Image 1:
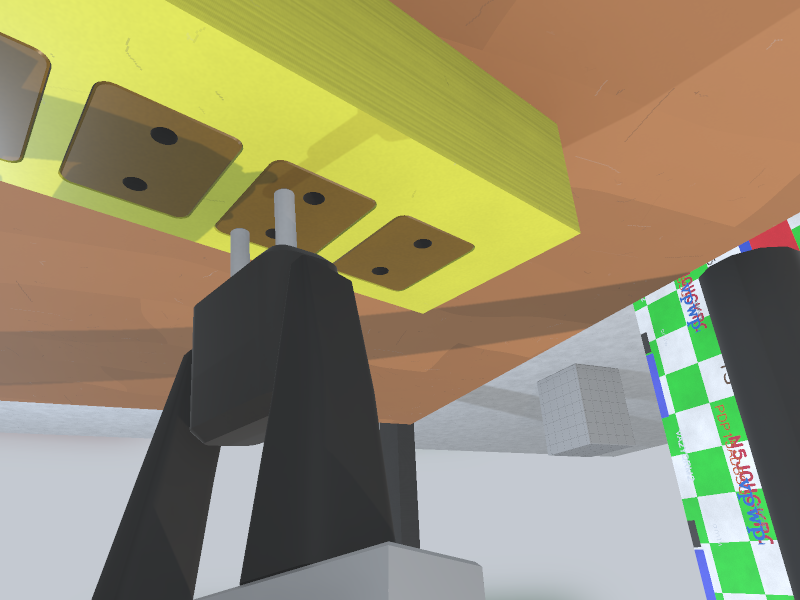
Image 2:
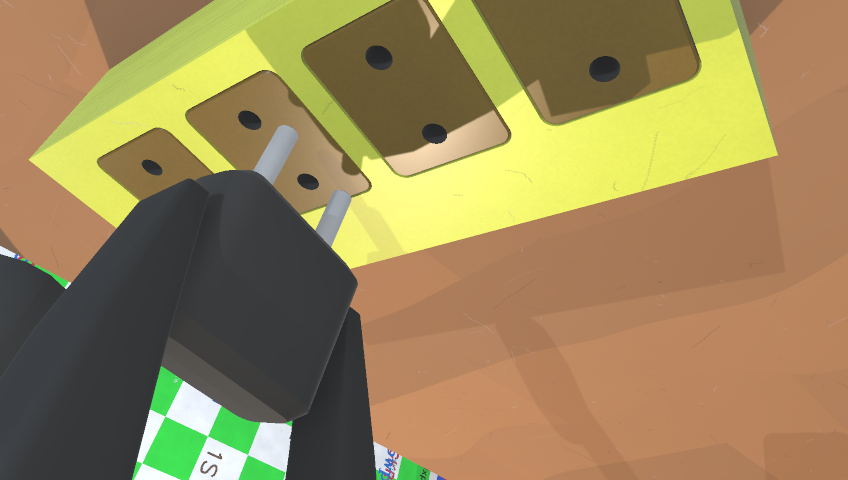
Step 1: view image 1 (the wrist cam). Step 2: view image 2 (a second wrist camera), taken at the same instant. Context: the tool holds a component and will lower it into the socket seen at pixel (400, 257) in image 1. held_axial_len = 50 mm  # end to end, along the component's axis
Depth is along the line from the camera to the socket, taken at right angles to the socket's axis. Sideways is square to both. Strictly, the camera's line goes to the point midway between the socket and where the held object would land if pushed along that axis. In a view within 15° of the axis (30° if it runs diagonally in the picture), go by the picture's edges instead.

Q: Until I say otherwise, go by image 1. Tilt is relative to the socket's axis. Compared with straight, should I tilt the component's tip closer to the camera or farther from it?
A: Farther from the camera.
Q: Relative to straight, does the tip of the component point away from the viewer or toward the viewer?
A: toward
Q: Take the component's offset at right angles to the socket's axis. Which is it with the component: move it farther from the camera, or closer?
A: Move it farther from the camera, 28 mm.
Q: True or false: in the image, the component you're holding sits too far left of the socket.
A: True
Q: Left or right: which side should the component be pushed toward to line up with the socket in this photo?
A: right
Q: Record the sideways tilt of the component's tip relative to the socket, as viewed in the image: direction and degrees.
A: Left, 5°
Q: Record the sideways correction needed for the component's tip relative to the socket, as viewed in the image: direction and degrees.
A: Right, 5°
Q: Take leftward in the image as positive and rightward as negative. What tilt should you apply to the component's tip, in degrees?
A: -5°
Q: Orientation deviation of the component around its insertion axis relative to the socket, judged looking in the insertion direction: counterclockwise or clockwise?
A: clockwise
